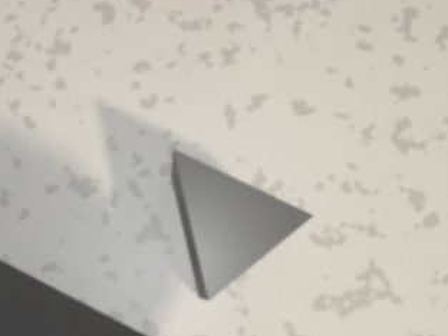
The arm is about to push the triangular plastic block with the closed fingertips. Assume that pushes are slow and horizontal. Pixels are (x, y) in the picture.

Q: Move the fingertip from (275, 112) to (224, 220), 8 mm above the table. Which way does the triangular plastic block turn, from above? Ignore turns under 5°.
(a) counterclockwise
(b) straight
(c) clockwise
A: b

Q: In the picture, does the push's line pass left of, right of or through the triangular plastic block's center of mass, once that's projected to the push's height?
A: Through it

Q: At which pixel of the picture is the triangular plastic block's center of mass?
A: (223, 228)

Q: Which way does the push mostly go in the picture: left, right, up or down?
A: down
